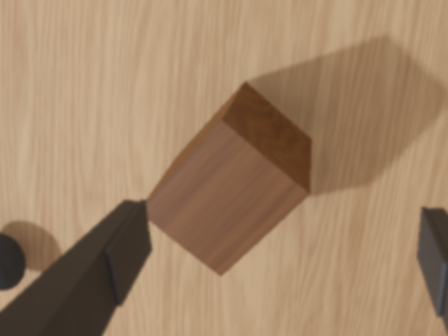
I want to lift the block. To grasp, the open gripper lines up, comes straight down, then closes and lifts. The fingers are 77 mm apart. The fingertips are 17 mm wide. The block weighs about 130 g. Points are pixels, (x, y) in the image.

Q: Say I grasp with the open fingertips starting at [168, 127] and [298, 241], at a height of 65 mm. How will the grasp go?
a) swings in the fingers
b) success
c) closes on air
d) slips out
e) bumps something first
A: b
